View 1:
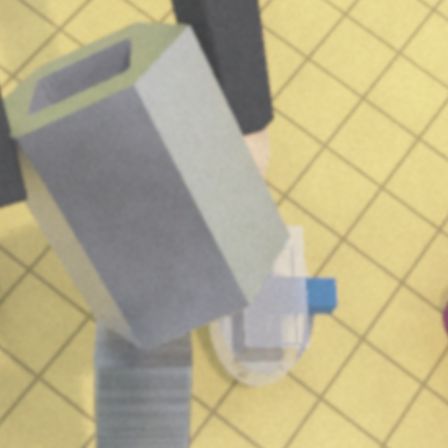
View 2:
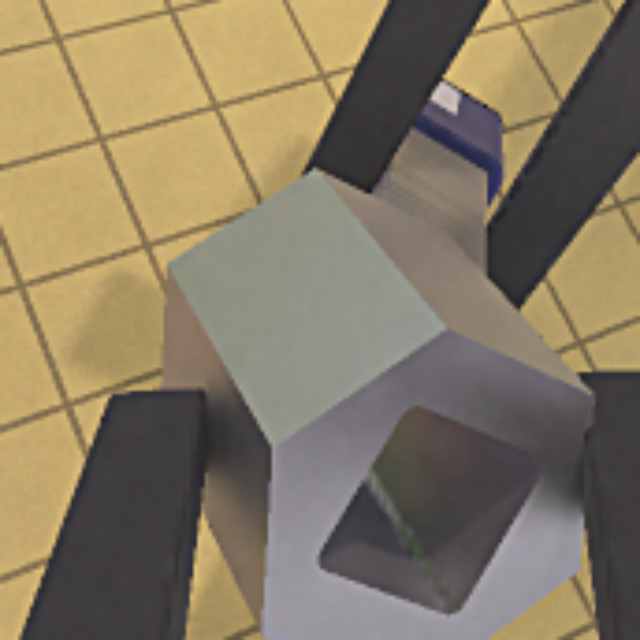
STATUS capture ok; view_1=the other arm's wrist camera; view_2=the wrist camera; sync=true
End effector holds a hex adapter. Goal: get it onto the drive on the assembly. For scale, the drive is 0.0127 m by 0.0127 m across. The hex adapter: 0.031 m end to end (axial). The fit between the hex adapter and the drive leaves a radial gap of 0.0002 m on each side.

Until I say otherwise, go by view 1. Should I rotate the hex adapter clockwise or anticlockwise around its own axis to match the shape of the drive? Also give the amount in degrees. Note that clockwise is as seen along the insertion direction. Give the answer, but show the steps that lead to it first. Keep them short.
Across its leading end, its midline runs from (103,318) to (285,239)
Matched to the drive, that would run from (103,318) to (285,240)
So it's rolled about 0°
=> 0°

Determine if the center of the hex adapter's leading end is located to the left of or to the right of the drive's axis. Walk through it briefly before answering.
Leading end at (193,279), drive at (143,338)
Gap along the axis ≈ 7.5 mm
Pushed straight on, it lands at (191,327)
Its miss has a component of 47.8 px to the right
Scale that way ≈ 7.51 px/mm
Offset = 47.8 / 7.51 = 6.4 mm
=> right

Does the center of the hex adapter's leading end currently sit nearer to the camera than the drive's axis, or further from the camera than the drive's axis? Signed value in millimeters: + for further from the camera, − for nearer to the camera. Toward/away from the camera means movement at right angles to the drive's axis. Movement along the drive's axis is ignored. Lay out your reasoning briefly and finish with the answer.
View 1: leading end at (193,279), drive at (143,338)
View 2: leading end at (304,323), drive at (390,315)
Let g be the gap along the axis, d the offset away from view 1's camera, and s the offset to the right in view 1
s ≈ 6.4 mm
In view 1 it looks 7.7 mm out along the axis: 0.83 g + 0.55 d - 0.02 s = 7.7
In view 2 it looks 2.2 mm out along the axis: 0.21 g + 0.92 d - 0.32 s = 2.2
Solving: g = 7.5 mm, d = 2.9 mm
=> +2.9

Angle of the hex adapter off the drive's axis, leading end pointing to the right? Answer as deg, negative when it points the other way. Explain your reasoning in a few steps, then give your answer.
Leading end at (193,279)
30 mm back along its center line: (86,83)
If it were straight, that would be at (201,61)
The difference has a component of 114.8 px to the left
At about 8.47 px/mm, that's 114.8 / 8.47 = 13.6 mm
Its tail end leans asin(13.6 / 30) = 27° that way, so its leading end points to the right
=> +27

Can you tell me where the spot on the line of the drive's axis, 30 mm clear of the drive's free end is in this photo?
(145,127)

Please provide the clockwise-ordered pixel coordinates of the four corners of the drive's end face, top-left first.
(97,313), (190,312), (193,366), (92,367)

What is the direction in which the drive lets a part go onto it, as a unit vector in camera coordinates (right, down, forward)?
[-0.06, 0.89, 0.45]

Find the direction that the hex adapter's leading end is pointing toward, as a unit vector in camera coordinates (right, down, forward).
[0.40, 0.80, 0.44]

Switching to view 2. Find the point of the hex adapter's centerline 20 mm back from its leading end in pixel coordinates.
(382,436)

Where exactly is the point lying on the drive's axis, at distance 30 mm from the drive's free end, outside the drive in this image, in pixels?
(368,402)

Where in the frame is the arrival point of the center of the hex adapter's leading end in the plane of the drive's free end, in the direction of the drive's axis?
(313,304)

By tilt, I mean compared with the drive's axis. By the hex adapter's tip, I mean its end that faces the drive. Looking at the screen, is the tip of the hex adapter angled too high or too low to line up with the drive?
Too high

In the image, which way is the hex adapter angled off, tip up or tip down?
Tip up
